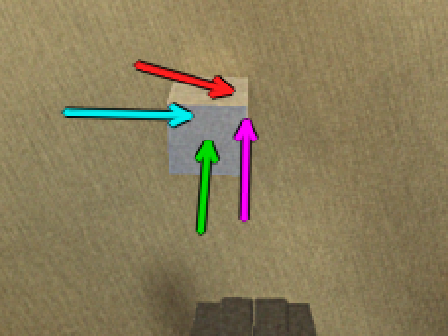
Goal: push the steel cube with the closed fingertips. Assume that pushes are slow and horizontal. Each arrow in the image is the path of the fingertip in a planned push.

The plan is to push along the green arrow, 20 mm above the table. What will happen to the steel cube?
It slides along with almost no turn.
